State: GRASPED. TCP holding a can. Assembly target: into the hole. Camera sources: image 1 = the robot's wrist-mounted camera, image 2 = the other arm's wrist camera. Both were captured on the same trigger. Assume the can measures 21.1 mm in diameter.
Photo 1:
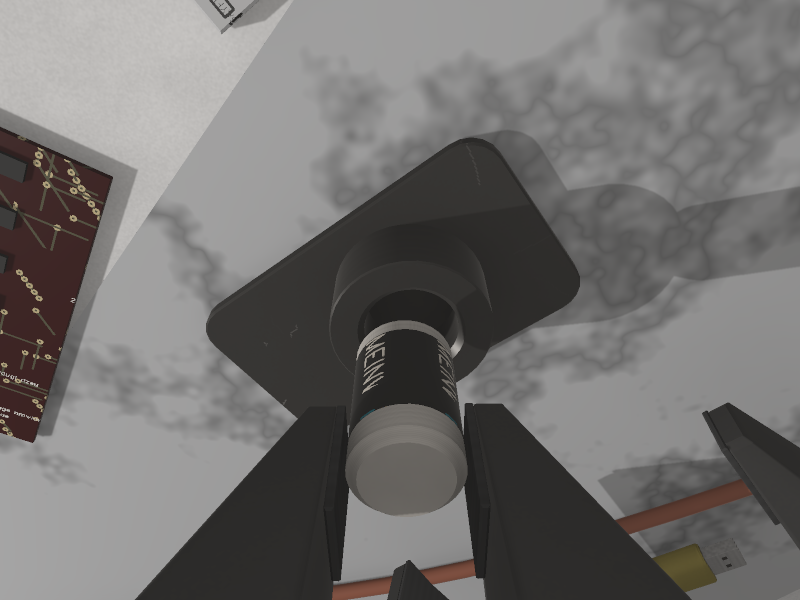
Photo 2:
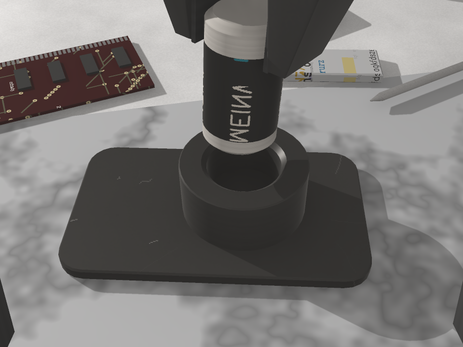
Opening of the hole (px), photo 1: (411,333)
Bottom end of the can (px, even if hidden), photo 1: (404,356)
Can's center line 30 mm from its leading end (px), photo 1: (406,448)
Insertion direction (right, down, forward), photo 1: [-0.01, -0.55, 0.83]
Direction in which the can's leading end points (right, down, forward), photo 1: [-0.01, -0.48, 0.88]
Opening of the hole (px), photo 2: (243,160)
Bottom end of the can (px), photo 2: (239,136)
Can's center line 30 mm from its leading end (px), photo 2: (245,40)
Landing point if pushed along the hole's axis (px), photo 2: (239,158)
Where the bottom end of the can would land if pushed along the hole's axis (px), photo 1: (404,333)
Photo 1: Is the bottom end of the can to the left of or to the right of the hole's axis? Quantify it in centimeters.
Left, 0.18 cm
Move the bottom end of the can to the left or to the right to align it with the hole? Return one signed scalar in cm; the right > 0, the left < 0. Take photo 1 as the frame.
0.18
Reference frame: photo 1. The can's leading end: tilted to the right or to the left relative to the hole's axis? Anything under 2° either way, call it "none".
none
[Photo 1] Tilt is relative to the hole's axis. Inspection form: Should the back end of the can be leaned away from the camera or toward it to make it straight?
The back end should be leaned 5° away from the camera.
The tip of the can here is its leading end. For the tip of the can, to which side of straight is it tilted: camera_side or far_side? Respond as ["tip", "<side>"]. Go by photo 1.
["tip", "far_side"]
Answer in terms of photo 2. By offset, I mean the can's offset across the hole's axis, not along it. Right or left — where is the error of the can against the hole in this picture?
Left
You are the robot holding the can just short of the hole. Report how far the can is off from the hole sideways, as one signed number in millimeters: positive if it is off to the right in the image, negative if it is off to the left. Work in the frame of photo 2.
-1.4 mm
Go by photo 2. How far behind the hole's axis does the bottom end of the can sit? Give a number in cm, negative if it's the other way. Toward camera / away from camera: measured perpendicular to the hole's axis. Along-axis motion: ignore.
0.11
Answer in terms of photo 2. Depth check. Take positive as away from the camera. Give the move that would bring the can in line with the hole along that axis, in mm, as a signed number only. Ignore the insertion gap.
-1.1
